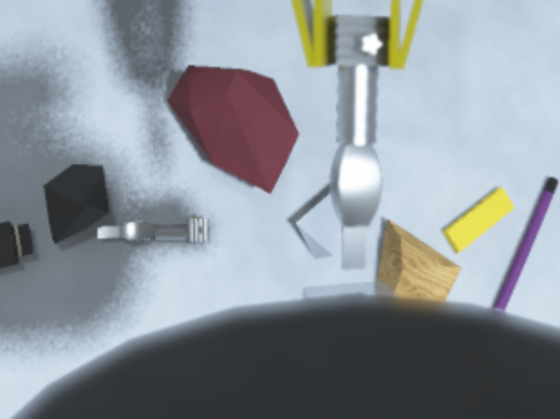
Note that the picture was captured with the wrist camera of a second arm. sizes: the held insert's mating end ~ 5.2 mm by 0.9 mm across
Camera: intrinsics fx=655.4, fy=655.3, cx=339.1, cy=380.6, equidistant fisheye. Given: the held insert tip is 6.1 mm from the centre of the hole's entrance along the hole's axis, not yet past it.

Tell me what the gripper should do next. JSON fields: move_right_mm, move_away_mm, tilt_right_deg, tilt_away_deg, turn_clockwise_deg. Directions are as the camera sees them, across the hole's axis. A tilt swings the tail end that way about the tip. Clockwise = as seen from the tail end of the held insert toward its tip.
{"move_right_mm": 0.0, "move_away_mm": 0.0, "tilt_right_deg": 0, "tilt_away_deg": 0, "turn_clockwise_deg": 0}
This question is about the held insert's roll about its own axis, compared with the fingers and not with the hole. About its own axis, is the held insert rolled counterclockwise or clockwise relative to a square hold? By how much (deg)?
Unclear from this view: probably between 5° clockwise and 30° counterclockwise. A closer look or another angle would help.
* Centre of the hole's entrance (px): [352, 295]
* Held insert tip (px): [353, 268]
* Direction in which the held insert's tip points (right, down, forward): [-0.02, 0.88, 0.48]
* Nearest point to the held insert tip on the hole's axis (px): [353, 268]
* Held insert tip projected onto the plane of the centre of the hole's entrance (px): [352, 295]
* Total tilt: 0°
